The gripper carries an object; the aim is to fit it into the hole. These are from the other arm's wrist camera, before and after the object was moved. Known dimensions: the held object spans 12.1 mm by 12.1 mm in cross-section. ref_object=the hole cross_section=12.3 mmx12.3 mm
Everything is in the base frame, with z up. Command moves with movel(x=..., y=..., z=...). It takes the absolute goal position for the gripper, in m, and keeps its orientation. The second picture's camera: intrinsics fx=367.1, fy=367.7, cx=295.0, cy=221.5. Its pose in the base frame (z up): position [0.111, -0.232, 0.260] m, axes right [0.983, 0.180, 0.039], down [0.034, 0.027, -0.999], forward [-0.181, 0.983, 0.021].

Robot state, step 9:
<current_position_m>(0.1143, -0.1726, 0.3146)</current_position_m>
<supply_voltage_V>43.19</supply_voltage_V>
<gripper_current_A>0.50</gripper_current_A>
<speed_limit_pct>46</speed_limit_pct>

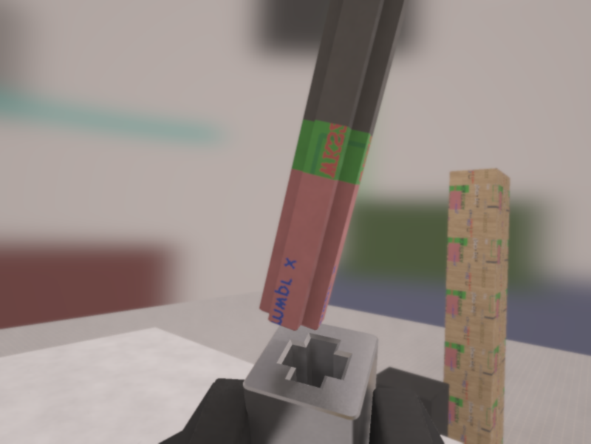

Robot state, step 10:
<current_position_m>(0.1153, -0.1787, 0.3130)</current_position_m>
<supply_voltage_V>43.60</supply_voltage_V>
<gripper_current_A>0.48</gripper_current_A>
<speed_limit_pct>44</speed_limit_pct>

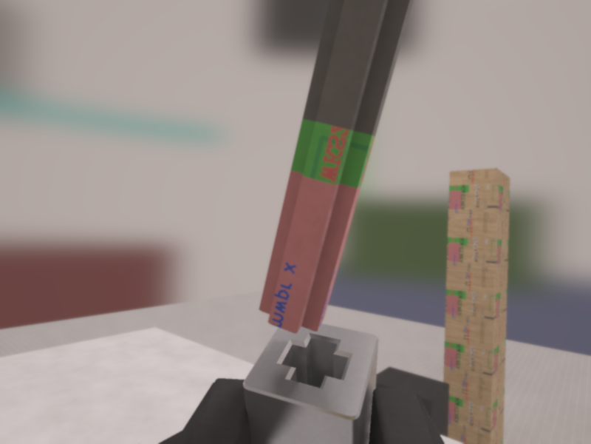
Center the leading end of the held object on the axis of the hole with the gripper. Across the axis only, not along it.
movel(x=0.1201, y=-0.1803, z=0.3123)
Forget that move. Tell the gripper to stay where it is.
movel(x=0.1153, y=-0.1787, z=0.3130)
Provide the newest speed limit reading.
44%
